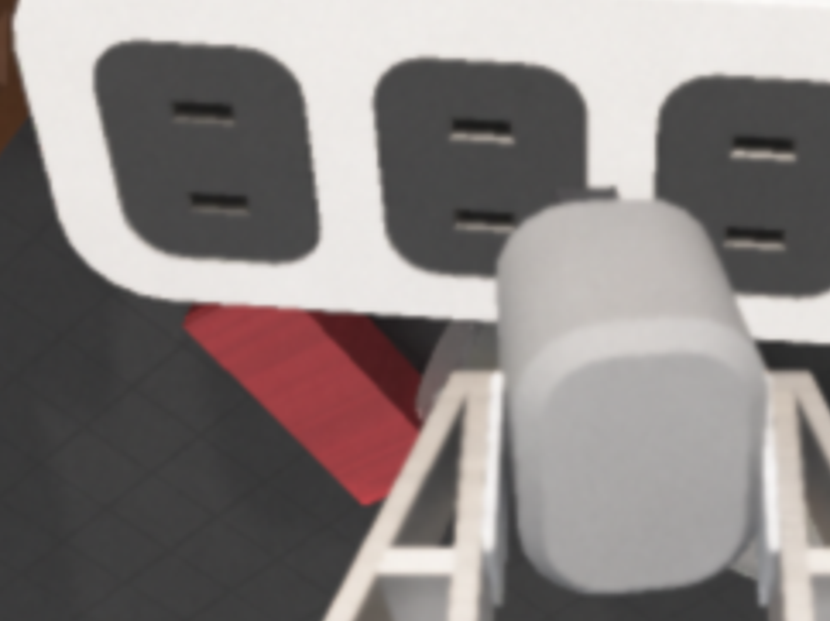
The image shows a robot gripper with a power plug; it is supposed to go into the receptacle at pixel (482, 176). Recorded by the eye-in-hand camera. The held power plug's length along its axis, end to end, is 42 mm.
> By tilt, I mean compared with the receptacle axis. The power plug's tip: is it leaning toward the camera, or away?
away
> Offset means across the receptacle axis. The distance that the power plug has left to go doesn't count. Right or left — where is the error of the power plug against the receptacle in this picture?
Right
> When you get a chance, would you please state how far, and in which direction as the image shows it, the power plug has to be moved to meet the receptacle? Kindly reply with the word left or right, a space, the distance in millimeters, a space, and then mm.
left 13 mm
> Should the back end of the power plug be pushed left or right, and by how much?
Left, 10°
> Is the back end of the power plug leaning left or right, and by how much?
Right, 10°
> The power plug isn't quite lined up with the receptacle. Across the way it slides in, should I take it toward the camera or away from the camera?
away
